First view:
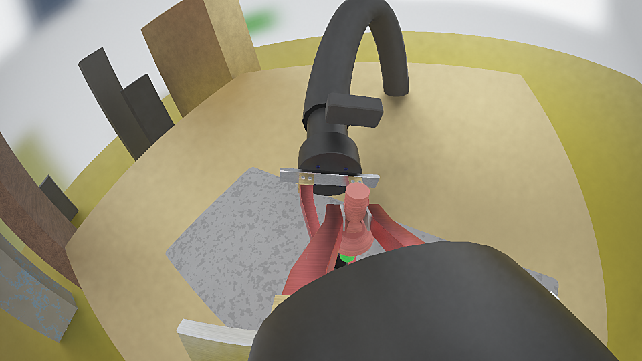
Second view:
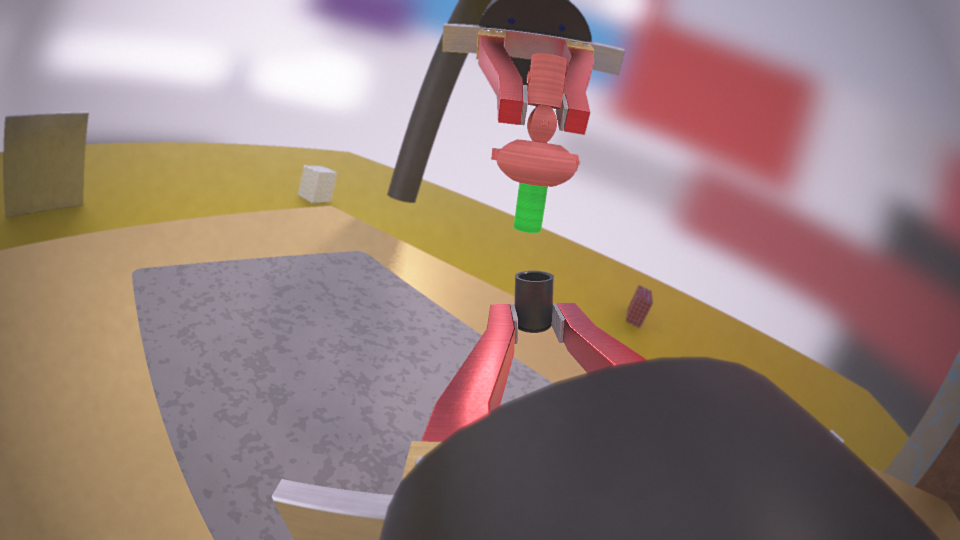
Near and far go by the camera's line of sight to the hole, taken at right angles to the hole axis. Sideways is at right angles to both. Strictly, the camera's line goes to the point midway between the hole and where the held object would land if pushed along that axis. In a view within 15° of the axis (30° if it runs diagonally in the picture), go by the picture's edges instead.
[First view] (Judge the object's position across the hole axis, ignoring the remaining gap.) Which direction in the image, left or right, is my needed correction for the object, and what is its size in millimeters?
Left, 5 mm

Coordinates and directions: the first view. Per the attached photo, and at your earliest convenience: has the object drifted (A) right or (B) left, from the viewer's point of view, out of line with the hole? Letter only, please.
A

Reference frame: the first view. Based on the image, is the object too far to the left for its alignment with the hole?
No

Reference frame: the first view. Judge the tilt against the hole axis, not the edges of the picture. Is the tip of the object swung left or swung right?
It's swung right.

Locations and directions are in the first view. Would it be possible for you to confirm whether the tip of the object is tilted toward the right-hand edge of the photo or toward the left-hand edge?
It is tilted toward the right-hand edge.

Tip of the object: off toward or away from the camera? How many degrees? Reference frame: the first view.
Toward, 2°

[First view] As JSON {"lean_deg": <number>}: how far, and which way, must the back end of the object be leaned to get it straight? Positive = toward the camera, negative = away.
{"lean_deg": 2}

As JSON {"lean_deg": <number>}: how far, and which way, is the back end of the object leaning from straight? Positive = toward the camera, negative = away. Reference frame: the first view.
{"lean_deg": -2}

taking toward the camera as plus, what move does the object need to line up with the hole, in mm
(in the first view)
-2 mm

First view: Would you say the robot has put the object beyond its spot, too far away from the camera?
No

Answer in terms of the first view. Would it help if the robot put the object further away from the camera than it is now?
Yes
